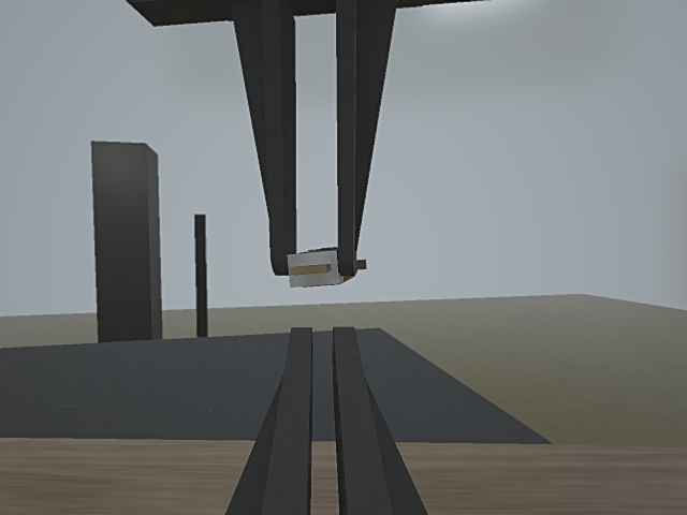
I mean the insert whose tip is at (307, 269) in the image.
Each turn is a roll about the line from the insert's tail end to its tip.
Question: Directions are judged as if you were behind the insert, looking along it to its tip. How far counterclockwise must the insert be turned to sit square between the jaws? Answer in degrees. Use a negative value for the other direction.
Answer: 5
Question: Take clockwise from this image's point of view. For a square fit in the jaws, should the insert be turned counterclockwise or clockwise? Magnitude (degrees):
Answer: 5° clockwise
